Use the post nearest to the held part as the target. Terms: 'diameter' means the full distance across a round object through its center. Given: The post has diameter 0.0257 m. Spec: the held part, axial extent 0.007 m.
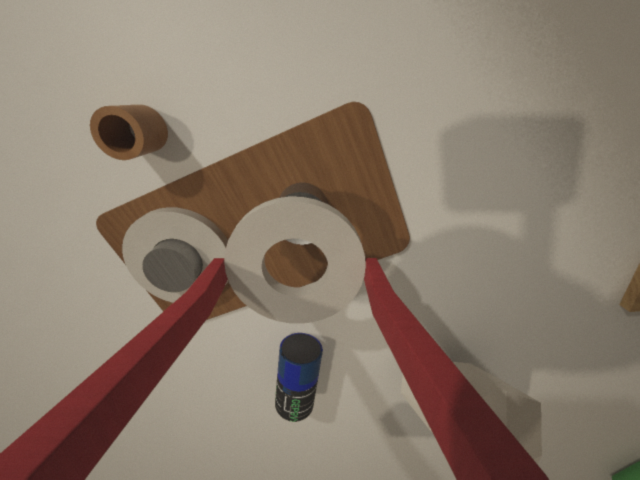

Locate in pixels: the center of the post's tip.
(301, 219)
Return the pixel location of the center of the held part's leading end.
(296, 260)
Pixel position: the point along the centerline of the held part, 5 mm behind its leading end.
(295, 266)
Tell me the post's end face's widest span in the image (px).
56 px
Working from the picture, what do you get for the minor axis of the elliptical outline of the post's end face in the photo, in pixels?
52 px
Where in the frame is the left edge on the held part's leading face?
(229, 250)
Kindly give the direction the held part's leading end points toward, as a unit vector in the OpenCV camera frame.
[0.00, -0.43, 0.90]
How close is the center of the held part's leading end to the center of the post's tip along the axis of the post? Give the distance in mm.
18.8 mm
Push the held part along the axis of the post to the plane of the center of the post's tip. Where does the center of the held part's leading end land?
(299, 241)
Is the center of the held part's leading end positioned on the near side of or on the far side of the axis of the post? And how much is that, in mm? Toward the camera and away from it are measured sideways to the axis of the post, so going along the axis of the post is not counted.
Far side, 11.2 mm
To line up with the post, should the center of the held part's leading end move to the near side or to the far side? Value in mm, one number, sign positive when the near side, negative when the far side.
11.2
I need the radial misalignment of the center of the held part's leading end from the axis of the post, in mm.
11.2 mm
